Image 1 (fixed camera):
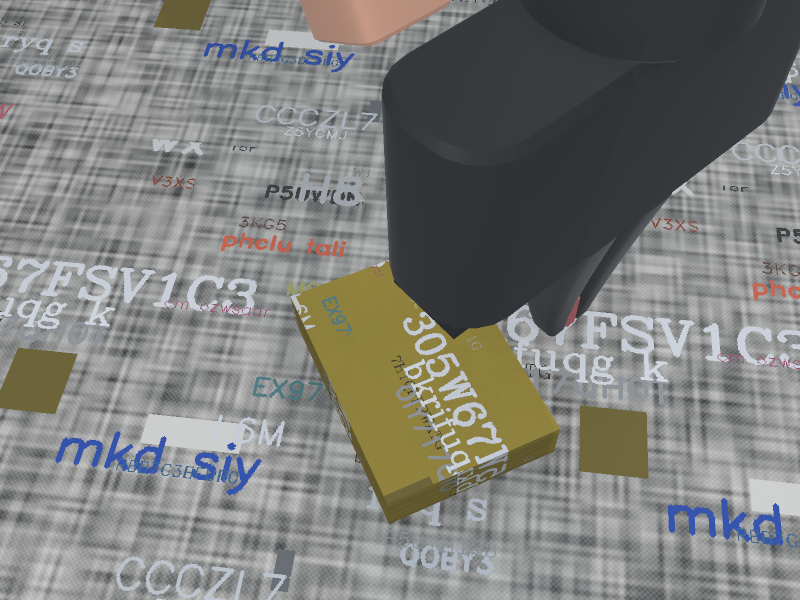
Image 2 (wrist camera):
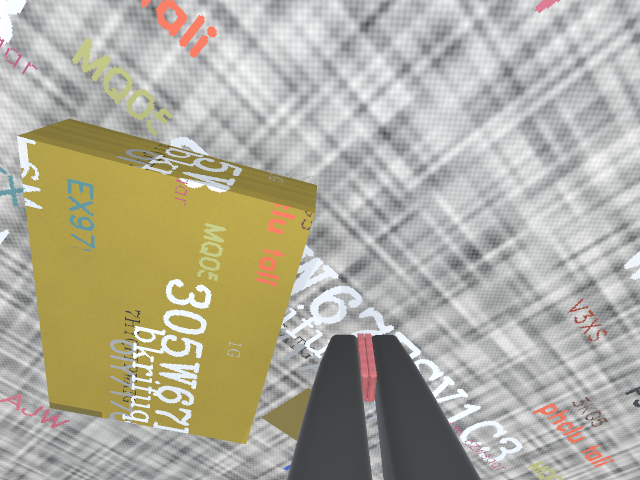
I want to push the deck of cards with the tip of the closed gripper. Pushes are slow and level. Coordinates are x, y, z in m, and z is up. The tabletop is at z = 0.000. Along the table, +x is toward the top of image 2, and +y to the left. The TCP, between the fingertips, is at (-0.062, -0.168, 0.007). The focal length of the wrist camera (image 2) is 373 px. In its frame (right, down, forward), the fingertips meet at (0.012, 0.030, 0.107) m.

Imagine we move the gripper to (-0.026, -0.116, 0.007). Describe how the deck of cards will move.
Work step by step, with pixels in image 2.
The push goes from (363, 345) to (156, 232).
In image 2, it goes mostly left.
The center of mass is at (171, 306).
The push's line passes above the center of mass.
Pushing left, above the center of mass, turns it counterclockwise.
Answer: It slides, and turns counterclockwise by about 45° (seen from above).

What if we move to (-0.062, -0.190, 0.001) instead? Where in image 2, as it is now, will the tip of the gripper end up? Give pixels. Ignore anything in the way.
(435, 332)

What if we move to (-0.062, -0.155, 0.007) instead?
(317, 344)

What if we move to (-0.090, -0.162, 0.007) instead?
(341, 408)
